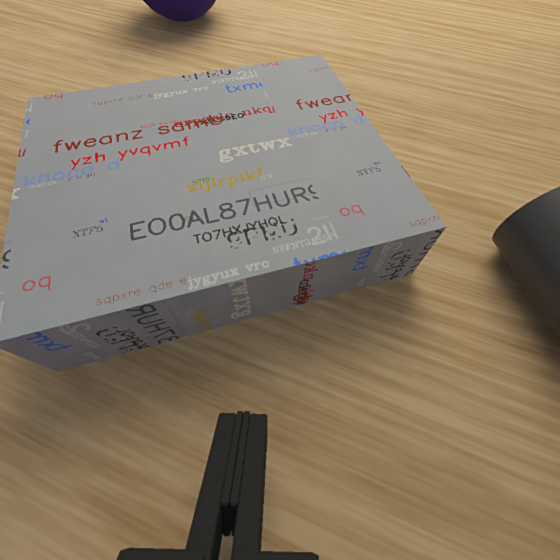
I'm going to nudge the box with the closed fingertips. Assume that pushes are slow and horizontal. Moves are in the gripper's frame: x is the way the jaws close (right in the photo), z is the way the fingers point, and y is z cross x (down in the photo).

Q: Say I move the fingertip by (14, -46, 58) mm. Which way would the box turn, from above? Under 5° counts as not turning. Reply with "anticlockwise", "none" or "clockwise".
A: anticlockwise
